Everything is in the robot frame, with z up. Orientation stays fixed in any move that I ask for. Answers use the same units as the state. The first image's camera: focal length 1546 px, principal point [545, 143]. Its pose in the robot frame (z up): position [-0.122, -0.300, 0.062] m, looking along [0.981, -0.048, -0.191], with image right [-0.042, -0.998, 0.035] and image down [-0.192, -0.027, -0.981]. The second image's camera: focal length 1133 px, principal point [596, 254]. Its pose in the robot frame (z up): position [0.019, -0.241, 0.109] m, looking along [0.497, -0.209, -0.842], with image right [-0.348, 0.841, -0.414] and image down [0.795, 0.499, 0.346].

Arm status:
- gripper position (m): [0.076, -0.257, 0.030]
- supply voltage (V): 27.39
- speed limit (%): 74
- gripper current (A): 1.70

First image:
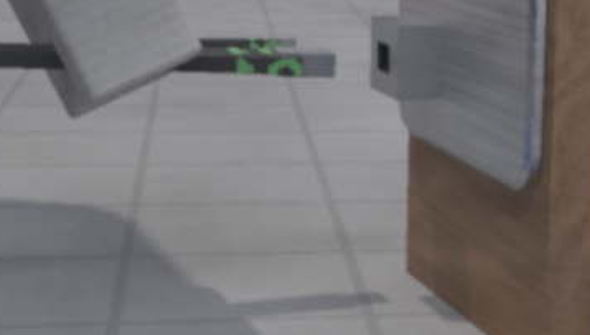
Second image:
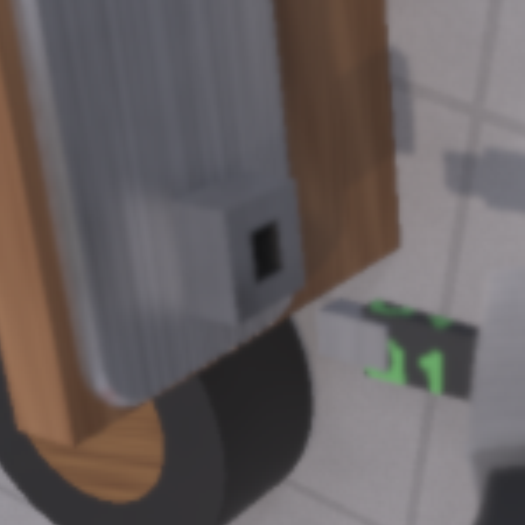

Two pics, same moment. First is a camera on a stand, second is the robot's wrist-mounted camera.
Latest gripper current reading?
1.70 A
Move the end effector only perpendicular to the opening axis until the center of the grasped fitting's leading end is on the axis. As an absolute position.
[0.069, -0.260, 0.032]
